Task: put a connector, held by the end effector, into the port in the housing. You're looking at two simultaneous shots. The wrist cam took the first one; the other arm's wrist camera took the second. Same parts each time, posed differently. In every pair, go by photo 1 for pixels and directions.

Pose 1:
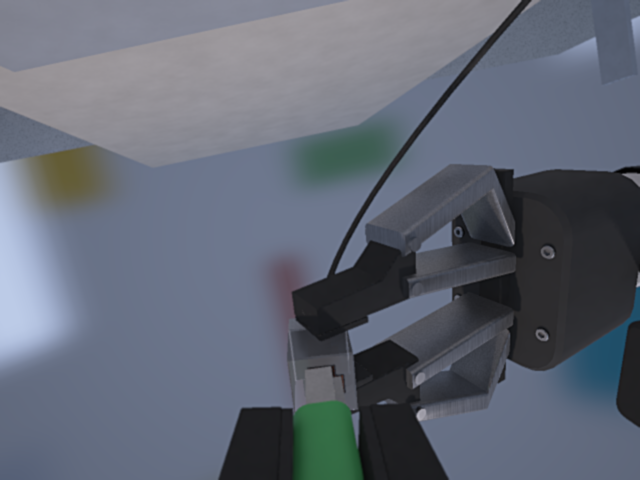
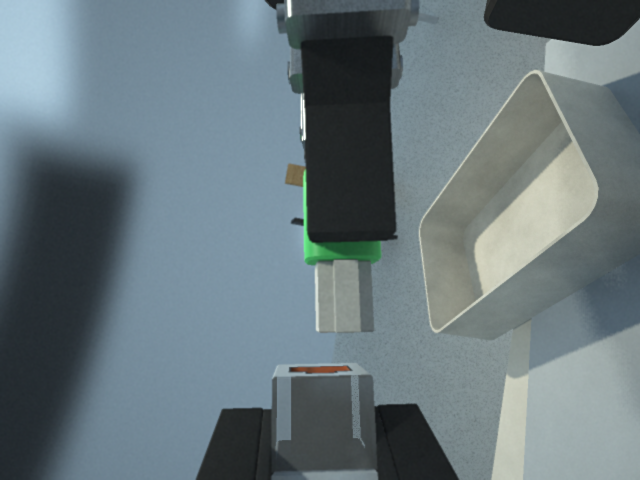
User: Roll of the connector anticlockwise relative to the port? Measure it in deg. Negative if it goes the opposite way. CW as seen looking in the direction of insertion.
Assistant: +2

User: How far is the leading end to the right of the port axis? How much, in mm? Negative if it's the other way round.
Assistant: -0.7
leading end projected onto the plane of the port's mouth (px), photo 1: (319, 369)
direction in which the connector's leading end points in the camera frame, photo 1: [-0.03, -0.27, 0.96]

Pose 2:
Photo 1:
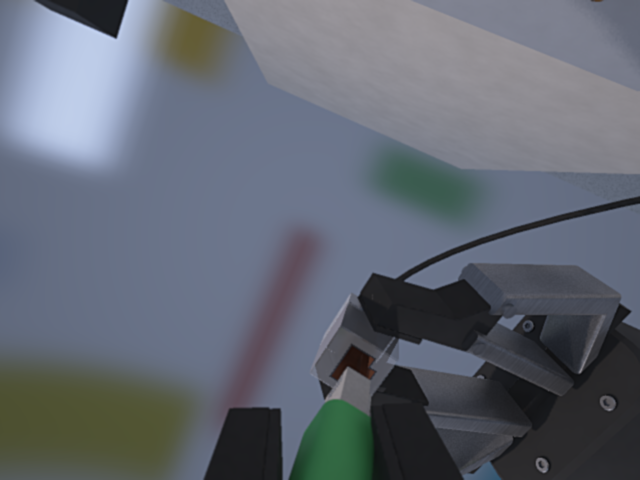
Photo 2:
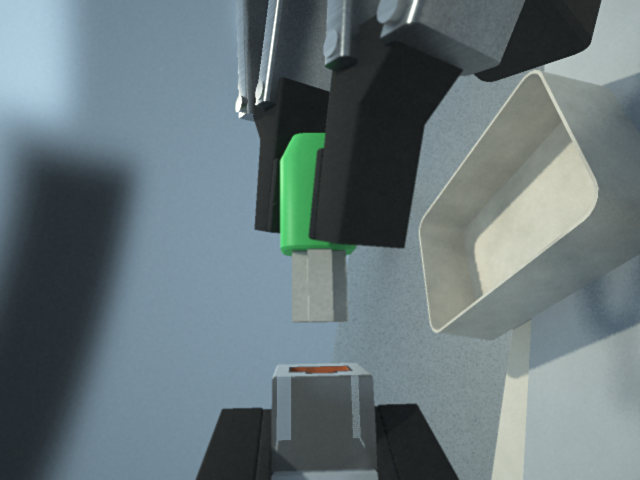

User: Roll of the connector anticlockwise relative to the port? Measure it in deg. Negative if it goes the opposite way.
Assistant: 0

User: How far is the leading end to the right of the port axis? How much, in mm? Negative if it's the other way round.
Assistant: +0.1
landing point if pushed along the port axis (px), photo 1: (352, 367)
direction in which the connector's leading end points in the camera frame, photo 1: [0.23, -0.25, 0.94]

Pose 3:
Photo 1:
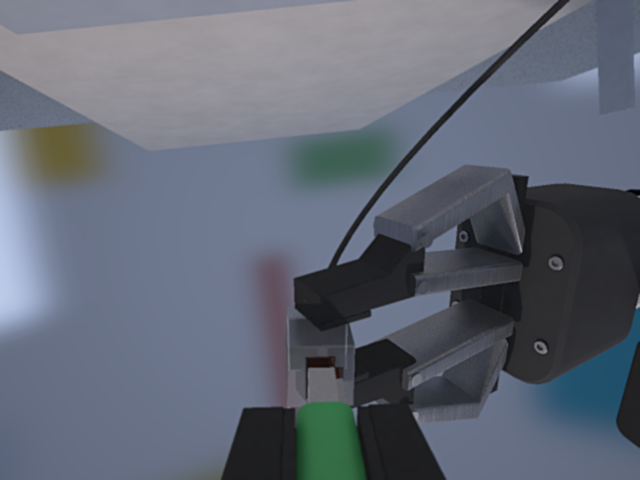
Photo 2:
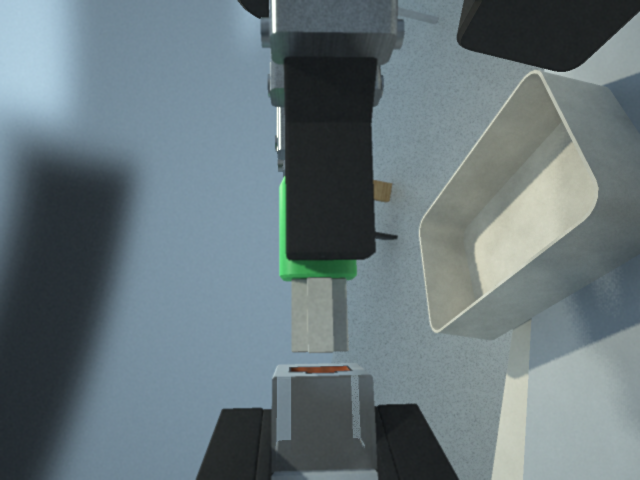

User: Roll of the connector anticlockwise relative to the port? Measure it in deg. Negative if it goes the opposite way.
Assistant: 0

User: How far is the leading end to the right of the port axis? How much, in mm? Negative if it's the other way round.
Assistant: 0.0
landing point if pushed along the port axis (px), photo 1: (320, 377)
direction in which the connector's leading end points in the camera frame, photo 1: [-0.03, -0.27, 0.96]

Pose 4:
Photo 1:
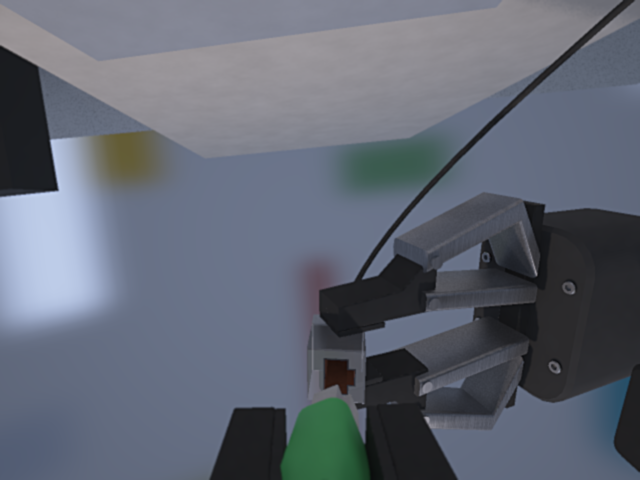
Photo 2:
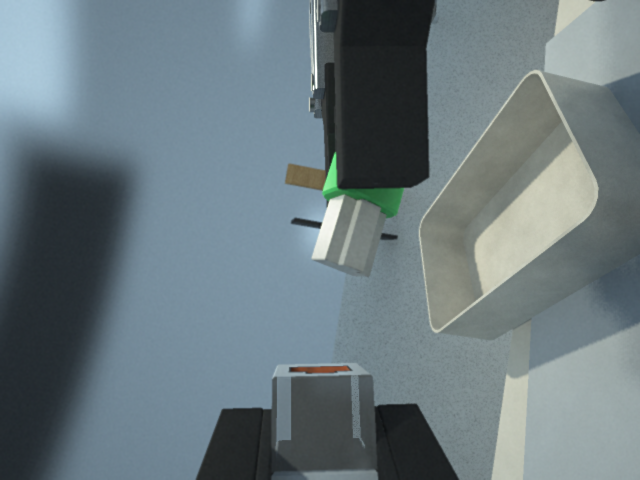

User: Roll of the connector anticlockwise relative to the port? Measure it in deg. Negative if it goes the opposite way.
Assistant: +24

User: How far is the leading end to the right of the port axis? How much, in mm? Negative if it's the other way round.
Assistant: +0.1
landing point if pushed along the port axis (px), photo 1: (337, 363)
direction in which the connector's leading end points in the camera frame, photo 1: [0.10, 0.06, 0.99]

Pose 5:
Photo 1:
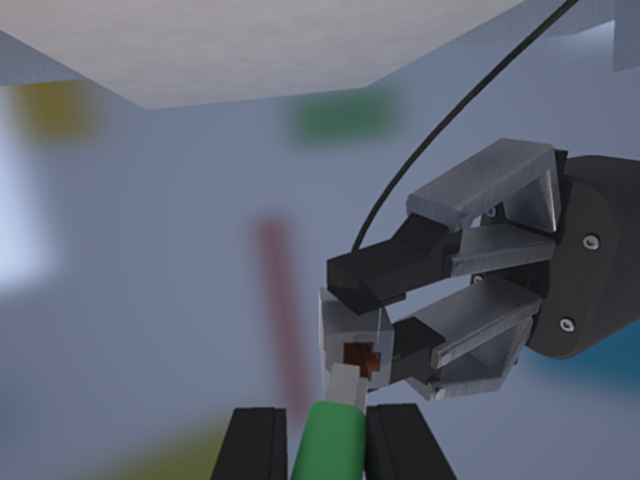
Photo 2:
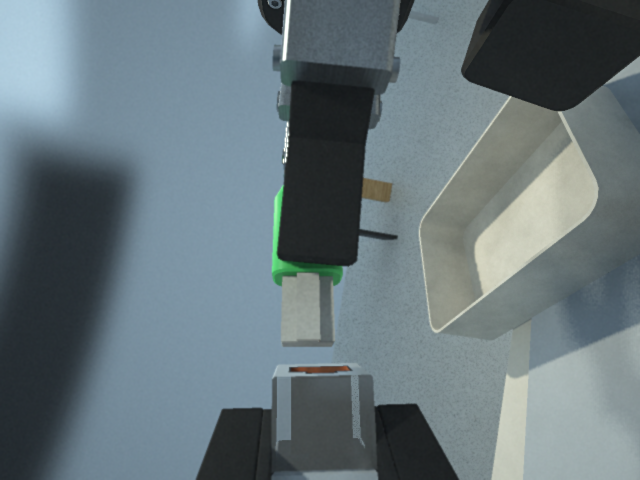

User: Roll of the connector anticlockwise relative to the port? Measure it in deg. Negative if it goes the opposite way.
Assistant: 0

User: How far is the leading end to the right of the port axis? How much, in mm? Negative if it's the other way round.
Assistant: -4.0
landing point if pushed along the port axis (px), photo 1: (343, 369)
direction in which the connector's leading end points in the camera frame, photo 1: [0.21, -0.35, 0.92]

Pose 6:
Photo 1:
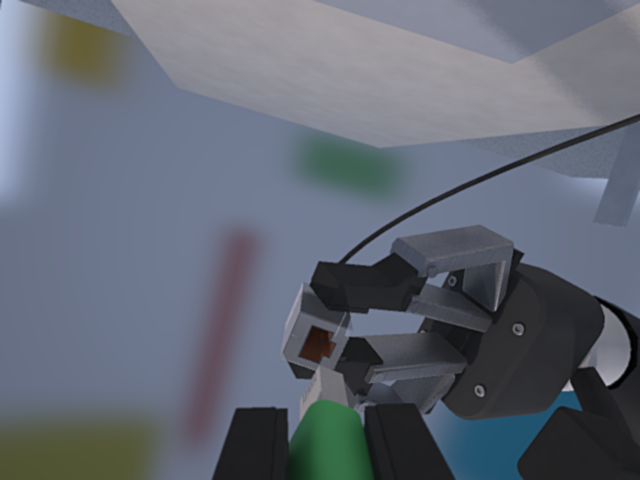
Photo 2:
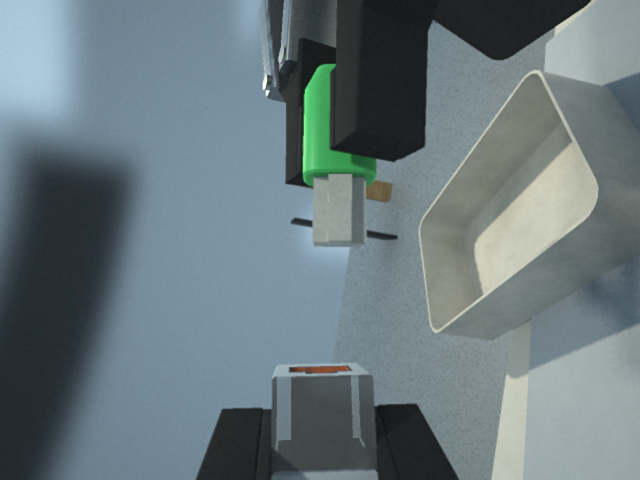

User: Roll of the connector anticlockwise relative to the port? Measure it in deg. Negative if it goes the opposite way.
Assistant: -4

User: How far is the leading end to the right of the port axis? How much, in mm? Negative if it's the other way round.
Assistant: +1.6
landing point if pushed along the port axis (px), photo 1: (320, 332)
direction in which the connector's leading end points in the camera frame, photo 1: [-0.03, -0.27, 0.96]
